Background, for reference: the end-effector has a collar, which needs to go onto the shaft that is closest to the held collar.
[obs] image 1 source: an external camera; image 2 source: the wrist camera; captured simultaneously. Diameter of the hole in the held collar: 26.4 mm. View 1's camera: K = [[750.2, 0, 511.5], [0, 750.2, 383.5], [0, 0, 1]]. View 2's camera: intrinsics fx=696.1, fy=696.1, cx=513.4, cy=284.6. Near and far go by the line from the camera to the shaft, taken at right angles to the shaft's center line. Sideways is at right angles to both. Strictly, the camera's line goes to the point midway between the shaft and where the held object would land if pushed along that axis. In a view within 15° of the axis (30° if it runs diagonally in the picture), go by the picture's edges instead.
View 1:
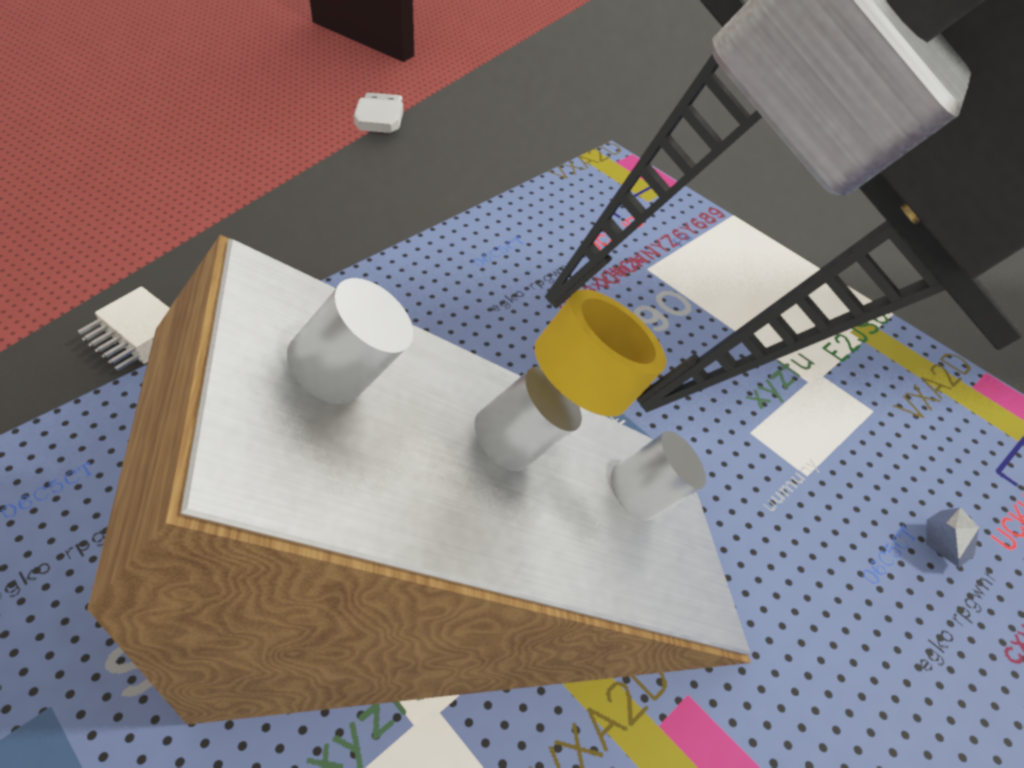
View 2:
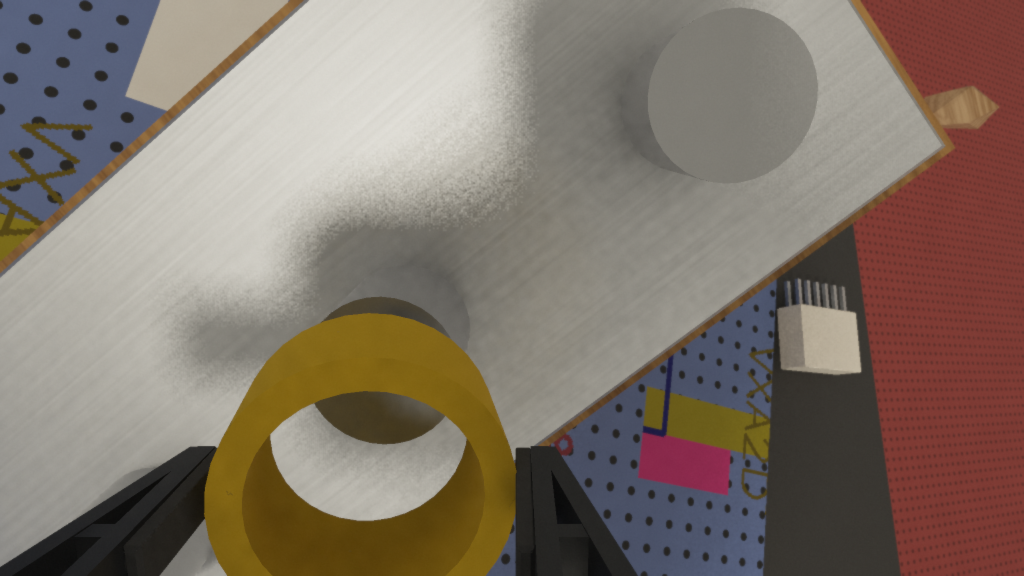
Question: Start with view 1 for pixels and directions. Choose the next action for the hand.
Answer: Tilt the collar's tail end 10° toward the bottom of the picture, pivoting on its leading end. Shift the collar 5 mm toward the viewer. Then push it straight on.
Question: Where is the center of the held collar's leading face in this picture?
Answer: x=581, y=374
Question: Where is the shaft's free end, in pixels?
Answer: x=554, y=398
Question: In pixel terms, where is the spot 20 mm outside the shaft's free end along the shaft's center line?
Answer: x=601, y=361
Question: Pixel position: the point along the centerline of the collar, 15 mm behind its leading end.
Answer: x=611, y=339
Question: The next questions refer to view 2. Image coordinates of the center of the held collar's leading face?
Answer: x=371, y=433
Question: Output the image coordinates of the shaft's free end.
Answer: x=382, y=372
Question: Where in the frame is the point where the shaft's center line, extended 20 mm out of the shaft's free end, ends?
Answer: x=351, y=429
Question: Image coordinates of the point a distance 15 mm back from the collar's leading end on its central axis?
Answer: x=367, y=487
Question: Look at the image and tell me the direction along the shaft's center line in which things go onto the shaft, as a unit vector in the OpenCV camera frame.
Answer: [0.00, -0.22, 0.98]
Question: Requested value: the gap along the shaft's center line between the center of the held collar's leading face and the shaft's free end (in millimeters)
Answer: 10 mm
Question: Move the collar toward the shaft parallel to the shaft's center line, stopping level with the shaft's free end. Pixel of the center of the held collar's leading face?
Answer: x=384, y=405
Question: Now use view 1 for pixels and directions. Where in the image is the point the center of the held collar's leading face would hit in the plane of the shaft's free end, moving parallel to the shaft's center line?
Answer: x=559, y=391
